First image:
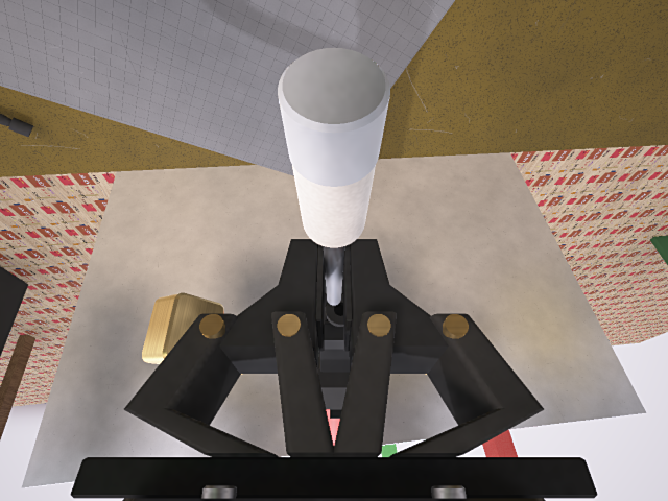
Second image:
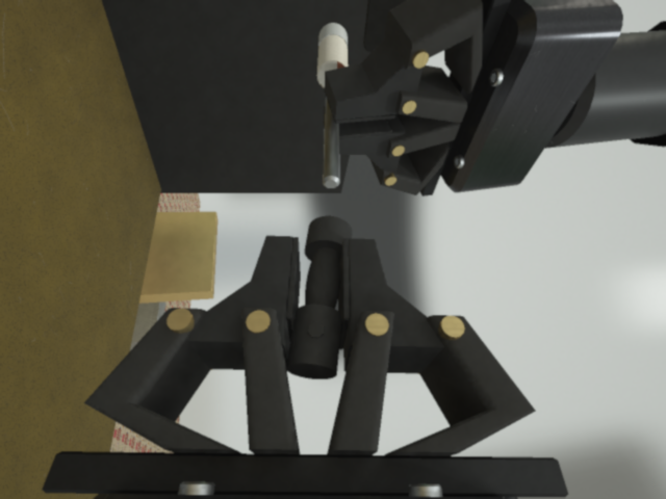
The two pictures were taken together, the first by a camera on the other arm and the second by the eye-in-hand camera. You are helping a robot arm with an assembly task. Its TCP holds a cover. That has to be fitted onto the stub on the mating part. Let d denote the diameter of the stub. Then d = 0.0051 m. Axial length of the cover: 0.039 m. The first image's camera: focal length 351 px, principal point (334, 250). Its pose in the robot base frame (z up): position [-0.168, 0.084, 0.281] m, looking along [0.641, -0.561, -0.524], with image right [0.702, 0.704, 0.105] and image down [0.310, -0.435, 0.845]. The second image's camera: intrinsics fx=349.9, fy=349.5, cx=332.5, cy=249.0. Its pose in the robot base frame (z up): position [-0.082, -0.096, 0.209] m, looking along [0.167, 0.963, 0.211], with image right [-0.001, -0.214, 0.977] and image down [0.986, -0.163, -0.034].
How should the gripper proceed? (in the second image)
Swing the cover's back end 5° right, pivoting on its leading end. Move the cover 2.6 mm to the near side. Then push it straight on.
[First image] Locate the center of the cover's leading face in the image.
(340, 309)
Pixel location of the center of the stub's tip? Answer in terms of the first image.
(334, 298)
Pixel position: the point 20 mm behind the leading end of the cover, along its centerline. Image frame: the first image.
(339, 315)
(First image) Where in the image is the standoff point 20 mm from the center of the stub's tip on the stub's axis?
(334, 311)
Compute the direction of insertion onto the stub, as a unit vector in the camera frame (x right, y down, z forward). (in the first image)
[0.00, -0.39, -0.92]
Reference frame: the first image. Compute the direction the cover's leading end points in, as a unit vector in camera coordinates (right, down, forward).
[0.01, -0.30, -0.95]
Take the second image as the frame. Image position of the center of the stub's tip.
(331, 184)
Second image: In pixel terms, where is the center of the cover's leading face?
(330, 229)
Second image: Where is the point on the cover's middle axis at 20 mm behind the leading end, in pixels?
(321, 293)
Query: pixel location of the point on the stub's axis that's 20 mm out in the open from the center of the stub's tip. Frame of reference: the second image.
(330, 238)
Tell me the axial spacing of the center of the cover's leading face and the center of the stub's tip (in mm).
15.1
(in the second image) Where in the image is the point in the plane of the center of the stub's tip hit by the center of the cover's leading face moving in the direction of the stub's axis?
(330, 190)
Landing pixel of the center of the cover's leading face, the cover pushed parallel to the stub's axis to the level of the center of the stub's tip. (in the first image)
(341, 299)
